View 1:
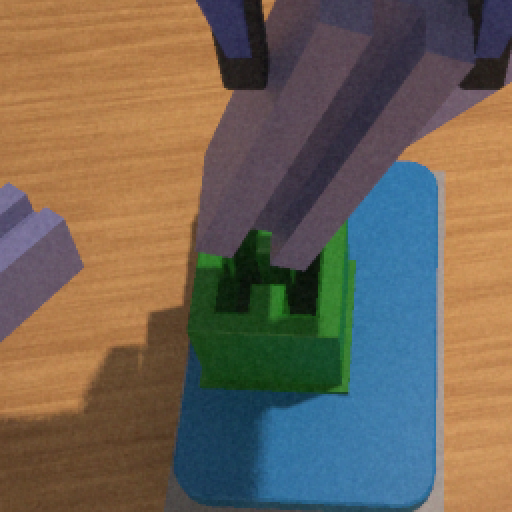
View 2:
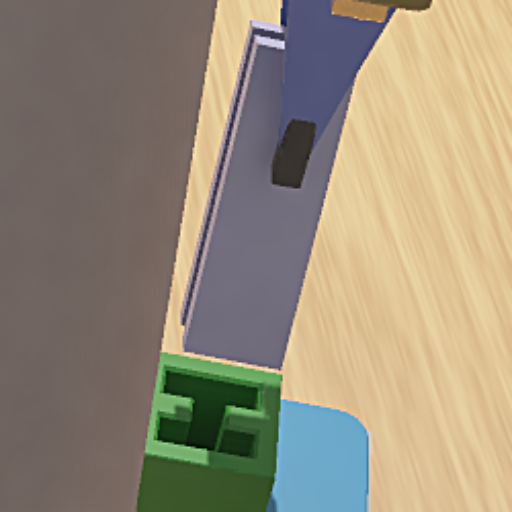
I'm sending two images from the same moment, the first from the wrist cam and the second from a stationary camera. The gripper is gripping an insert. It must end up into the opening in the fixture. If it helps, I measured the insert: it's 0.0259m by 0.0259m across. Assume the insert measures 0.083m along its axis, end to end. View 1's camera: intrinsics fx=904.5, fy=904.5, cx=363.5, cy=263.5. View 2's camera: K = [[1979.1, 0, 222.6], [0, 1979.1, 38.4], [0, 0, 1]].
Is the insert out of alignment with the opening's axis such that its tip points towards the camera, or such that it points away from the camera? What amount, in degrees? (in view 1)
Away, 7.7°

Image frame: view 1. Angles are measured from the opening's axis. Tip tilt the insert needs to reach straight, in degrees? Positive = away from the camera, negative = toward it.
-7.7°

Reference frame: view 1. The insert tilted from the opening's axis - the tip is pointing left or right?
Left

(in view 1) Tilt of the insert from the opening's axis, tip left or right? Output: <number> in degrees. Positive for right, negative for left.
-21.0

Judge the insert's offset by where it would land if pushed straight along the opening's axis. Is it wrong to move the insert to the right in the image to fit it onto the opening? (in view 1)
No

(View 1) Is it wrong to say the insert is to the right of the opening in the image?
Yes

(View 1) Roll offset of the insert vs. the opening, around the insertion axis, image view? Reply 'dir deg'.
ccw 2.6

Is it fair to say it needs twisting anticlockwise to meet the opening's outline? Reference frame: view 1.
No
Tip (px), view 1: (254, 211)
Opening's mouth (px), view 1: (269, 266)
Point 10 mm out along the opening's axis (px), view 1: (266, 248)
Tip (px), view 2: (229, 341)
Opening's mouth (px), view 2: (209, 411)
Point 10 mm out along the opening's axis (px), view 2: (216, 385)
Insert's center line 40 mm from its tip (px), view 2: (264, 200)
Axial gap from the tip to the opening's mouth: 28.0 mm
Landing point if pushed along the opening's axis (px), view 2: (209, 414)
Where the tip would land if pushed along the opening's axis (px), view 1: (265, 267)

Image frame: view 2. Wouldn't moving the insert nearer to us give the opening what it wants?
No

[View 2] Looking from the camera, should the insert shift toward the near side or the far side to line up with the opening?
Far side

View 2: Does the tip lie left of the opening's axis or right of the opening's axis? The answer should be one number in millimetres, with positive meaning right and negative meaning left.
0.3
